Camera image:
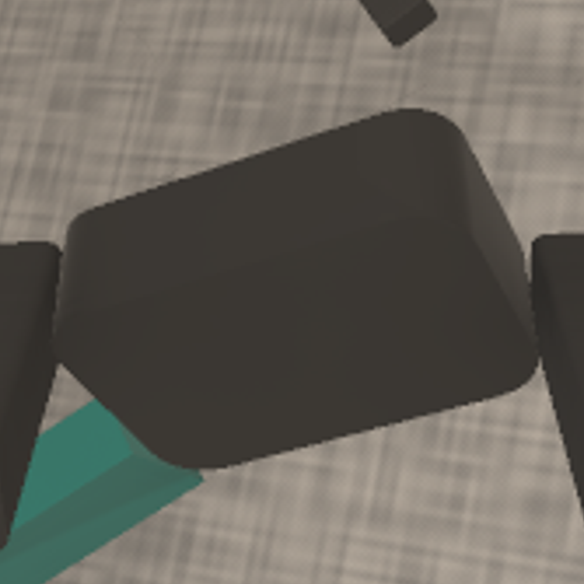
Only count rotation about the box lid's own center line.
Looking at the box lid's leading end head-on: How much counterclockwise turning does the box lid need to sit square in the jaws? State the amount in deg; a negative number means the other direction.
+24

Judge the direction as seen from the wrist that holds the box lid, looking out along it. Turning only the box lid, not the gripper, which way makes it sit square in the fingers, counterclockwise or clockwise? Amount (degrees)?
24 deg clockwise

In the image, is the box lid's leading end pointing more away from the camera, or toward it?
Away

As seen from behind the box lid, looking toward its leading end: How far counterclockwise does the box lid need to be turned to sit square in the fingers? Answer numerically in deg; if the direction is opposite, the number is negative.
-24

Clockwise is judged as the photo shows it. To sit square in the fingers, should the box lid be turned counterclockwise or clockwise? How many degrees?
24 deg clockwise
